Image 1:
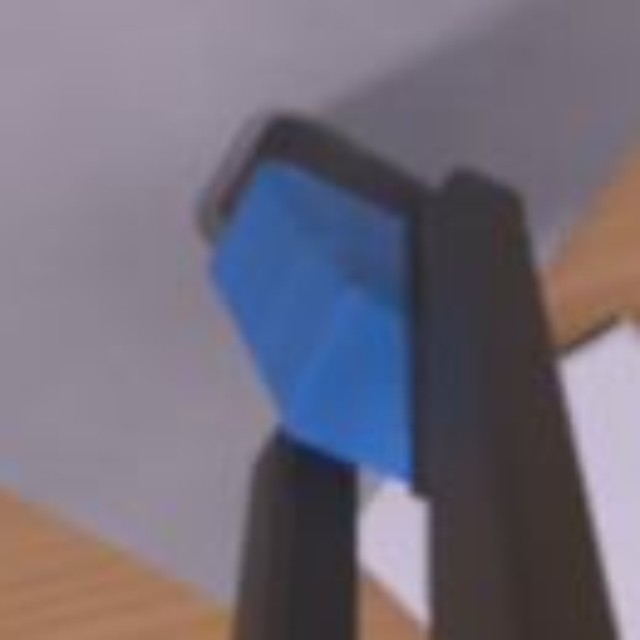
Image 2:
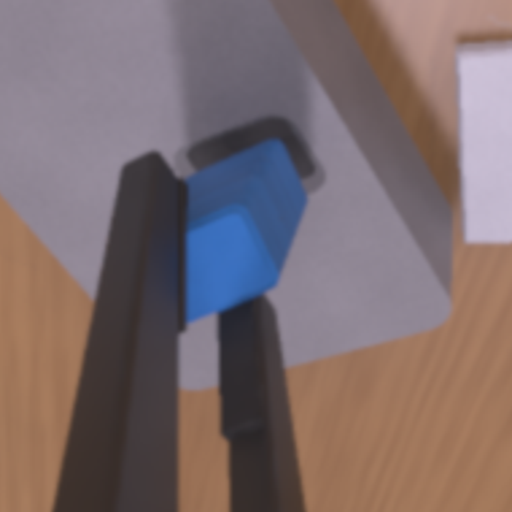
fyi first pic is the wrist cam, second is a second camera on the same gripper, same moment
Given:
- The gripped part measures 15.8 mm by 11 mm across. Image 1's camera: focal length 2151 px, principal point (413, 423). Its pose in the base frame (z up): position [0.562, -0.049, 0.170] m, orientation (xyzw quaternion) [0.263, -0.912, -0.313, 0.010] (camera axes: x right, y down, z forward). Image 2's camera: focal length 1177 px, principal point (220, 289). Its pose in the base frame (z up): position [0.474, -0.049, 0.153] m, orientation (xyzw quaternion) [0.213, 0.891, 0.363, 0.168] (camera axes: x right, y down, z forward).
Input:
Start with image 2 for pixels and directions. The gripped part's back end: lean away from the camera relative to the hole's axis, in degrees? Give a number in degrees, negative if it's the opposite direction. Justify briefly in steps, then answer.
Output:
If it were straight, the gripped part would be seen about 42° from end-on
It's seen about 17° from end-on
Its back end leans 42 - 17 = 25° nearer to the camera, so its leading end points further from the camera
Answer: -25
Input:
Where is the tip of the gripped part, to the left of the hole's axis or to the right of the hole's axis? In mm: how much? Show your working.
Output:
Leading end at (246, 191), hole at (249, 169)
Gap along the axis ≈ 4.3 mm
Pushed straight in, it lands at (250, 171)
Its miss has a component of 1.4 px to the right
Scale that way ≈ 6.88 px/mm
Offset = 1.4 / 6.88 = 0.2 mm
Answer: 0.2 mm right
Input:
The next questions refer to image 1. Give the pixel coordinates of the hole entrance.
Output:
(331, 224)
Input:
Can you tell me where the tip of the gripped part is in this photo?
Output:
(319, 255)
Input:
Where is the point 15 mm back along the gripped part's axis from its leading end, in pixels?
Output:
(358, 311)
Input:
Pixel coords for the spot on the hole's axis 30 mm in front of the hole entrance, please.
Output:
(253, 443)
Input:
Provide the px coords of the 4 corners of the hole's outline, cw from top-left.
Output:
(272, 115), (458, 222), (386, 327), (206, 226)
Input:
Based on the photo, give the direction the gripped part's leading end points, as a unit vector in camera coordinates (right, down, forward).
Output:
[-0.23, -0.34, 0.91]
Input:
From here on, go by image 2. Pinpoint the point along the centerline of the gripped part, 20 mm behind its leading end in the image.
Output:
(223, 232)
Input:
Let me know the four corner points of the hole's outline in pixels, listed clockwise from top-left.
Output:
(178, 158), (280, 120), (319, 181), (220, 214)
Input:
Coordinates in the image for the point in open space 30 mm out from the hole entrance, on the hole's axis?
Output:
(219, 322)
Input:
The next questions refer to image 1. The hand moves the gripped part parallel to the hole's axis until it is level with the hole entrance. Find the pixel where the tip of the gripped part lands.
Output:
(329, 227)
